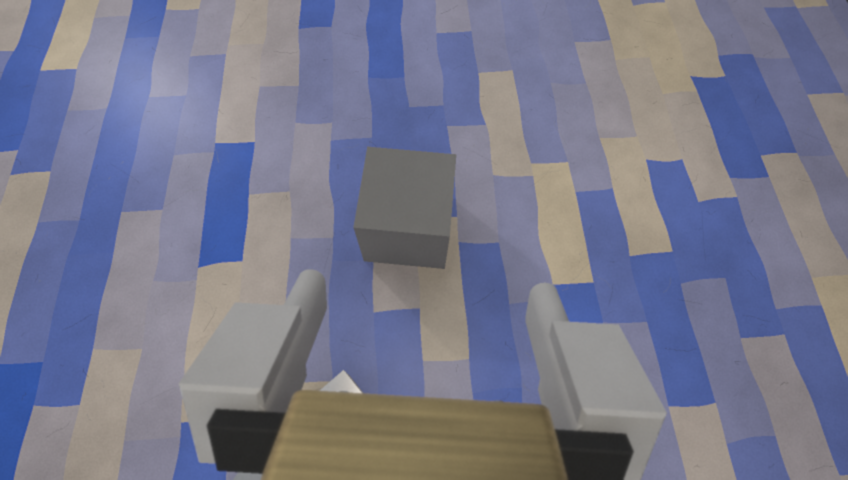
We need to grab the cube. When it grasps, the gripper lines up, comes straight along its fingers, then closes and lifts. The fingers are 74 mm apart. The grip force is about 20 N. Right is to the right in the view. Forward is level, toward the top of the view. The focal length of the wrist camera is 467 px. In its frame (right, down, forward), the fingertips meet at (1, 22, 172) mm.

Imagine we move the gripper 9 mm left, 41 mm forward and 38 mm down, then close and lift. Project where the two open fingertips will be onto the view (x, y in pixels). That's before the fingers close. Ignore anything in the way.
(328, 233) and (483, 241)

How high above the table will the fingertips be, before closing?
50 mm

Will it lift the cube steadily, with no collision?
No.
